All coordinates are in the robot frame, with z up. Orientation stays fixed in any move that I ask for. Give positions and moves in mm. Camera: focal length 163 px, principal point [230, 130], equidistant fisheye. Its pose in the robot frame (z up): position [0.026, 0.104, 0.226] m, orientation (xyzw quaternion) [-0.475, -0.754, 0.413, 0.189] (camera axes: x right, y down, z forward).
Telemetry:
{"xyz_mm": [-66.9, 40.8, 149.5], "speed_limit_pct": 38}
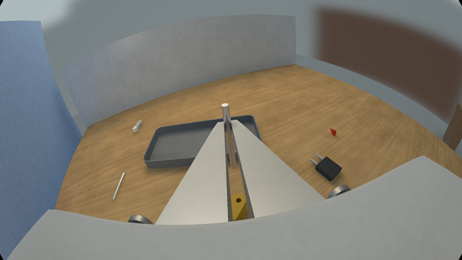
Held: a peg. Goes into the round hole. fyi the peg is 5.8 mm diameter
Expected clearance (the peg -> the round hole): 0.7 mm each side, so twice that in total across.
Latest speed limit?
38%

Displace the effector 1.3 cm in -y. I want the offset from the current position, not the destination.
[0.0, -13.0, 0.0]
